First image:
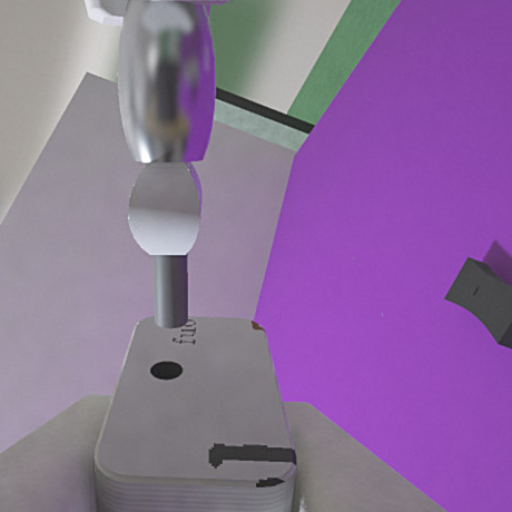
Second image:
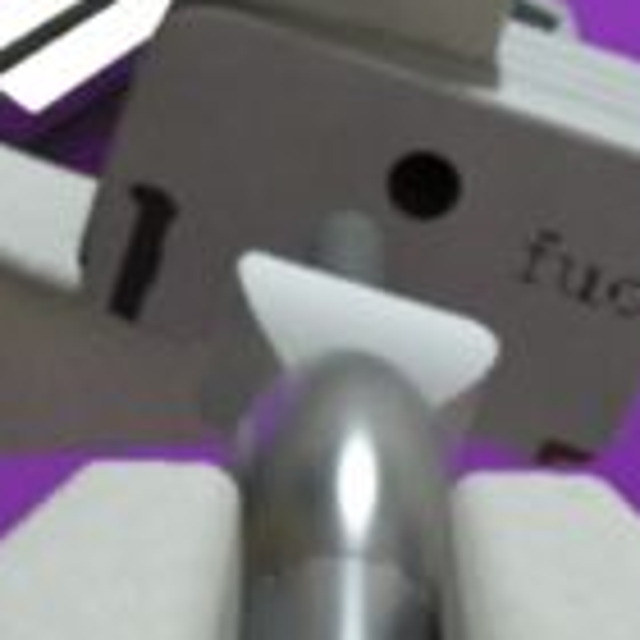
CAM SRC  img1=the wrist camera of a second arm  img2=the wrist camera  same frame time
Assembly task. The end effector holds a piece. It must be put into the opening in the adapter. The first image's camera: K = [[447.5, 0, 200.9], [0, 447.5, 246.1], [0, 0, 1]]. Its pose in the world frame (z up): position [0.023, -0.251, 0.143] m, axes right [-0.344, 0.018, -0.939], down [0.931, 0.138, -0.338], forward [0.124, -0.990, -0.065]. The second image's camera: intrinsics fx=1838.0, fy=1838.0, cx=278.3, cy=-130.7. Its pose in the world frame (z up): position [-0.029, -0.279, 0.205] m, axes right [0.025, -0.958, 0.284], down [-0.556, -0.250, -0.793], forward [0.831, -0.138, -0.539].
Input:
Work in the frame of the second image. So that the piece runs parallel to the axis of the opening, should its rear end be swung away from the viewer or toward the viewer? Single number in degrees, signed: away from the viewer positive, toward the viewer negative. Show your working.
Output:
If it were straight, the piece would be seen about 25° from end-on
It's seen about 24° from end-on
Its rear end leans 25 - 24 = 1° toward the viewer, so its tip points away from the viewer
Answer: +1
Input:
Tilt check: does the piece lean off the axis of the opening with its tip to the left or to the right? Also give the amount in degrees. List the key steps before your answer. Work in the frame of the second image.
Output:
Tip at [346, 244]
30 mm back along its center line: [340, 602]
If it were straight, that would be at [284, 609]
The difference has a component of 54.6 px to the right
At about 28.79 px/mm, that's 54.6 / 28.79 = 1.9 mm
Its rear end leans asin(1.9 / 30) = 4° that way, so its tip points to the left
Answer: 4° left
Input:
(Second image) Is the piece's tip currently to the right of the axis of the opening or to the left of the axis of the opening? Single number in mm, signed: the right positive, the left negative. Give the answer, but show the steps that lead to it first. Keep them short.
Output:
Tip at [346, 244], opening at [423, 185]
Gap along the axis ≈ 8.8 mm
Pushed straight in, it lands at [358, 177]
Its miss has a component of 66.2 px to the left
Scale that way ≈ 18.17 px/mm
Offset = 66.2 / 18.17 = 3.6 mm
Answer: -3.6
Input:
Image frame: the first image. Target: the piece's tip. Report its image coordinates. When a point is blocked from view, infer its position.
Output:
[171, 321]
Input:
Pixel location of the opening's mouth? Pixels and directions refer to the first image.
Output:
[166, 370]
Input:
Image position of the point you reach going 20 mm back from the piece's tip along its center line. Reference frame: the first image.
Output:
[168, 140]
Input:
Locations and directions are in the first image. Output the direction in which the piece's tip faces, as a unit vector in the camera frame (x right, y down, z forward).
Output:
[0.00, 0.97, 0.26]
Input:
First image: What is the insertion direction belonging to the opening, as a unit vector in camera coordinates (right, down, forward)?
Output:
[-0.03, 0.95, 0.31]
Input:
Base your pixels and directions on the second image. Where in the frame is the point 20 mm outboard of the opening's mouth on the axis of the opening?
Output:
[409, 362]
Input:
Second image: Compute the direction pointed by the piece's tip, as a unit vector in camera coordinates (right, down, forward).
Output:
[0.04, -0.22, 0.98]
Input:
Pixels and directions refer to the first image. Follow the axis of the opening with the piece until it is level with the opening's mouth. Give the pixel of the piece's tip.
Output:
[170, 387]
